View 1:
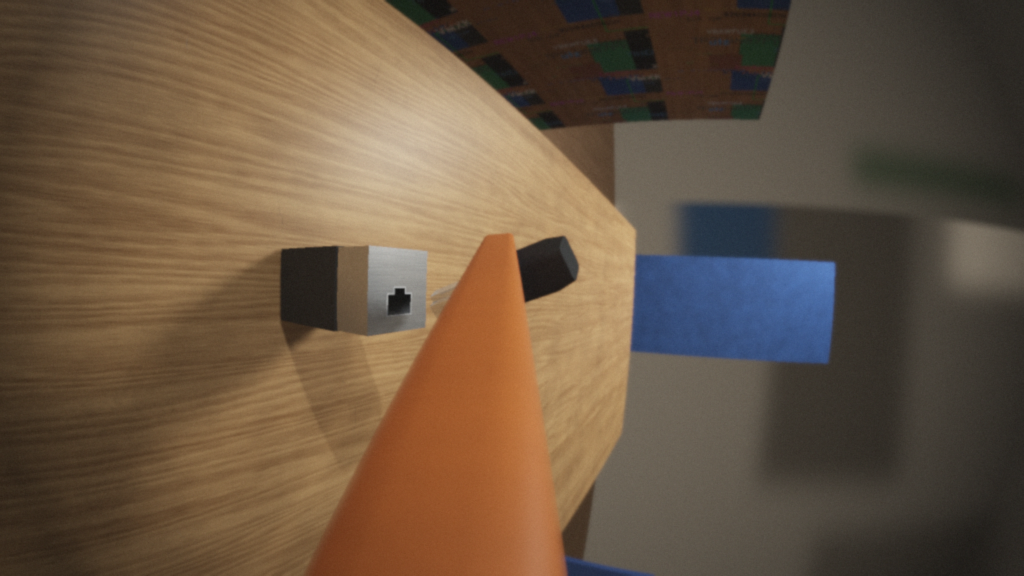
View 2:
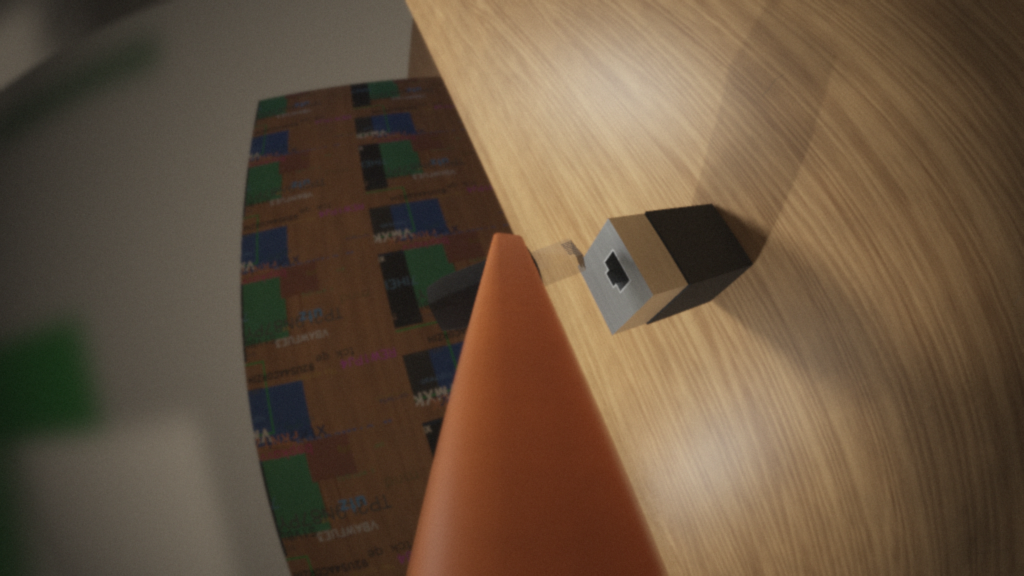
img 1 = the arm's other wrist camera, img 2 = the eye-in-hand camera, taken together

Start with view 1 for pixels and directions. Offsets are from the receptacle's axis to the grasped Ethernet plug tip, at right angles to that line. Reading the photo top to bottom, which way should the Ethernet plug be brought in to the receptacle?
Toward the bottom
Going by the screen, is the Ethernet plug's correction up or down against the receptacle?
The correction is down on the screen.
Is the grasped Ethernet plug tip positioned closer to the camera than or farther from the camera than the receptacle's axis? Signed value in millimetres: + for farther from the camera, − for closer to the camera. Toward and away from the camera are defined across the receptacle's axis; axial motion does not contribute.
9.3
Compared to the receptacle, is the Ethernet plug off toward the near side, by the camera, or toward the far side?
Toward the far side, 9.3 mm.
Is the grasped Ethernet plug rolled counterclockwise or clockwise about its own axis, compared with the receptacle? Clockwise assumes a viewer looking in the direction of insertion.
counterclockwise
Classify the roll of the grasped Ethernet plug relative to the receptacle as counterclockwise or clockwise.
counterclockwise
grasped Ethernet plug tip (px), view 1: [440, 306]
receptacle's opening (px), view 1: [399, 304]
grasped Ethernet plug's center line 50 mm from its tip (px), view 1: [567, 258]
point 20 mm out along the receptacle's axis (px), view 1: [444, 308]
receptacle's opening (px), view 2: [616, 271]
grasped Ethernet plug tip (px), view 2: [577, 253]
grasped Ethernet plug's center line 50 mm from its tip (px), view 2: [436, 308]
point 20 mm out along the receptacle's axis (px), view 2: [567, 282]
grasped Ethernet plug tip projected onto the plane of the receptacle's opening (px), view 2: [605, 248]
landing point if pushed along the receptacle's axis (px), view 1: [416, 304]
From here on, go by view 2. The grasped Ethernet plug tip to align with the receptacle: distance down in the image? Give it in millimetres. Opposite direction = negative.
8.5
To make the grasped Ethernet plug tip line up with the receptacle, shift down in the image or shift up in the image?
down
